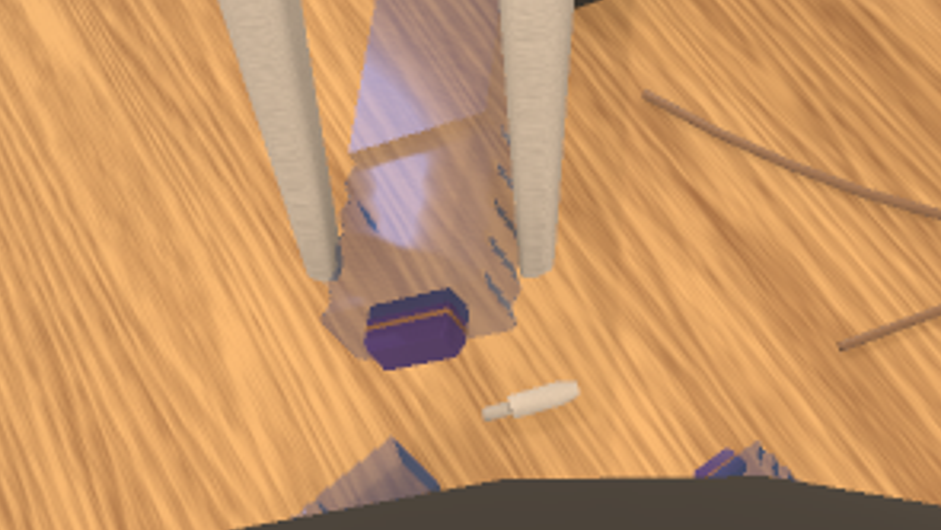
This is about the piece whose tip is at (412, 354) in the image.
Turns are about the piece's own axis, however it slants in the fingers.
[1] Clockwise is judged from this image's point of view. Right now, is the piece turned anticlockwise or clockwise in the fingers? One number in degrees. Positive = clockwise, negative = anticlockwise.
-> -19
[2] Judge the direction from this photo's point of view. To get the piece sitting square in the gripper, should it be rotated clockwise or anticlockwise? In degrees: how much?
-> Clockwise, 19°
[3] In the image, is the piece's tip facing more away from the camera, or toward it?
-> Toward
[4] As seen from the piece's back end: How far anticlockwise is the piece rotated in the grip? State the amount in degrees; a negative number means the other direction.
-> -19
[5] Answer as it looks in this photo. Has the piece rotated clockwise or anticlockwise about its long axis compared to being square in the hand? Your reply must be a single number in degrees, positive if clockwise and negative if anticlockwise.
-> -19
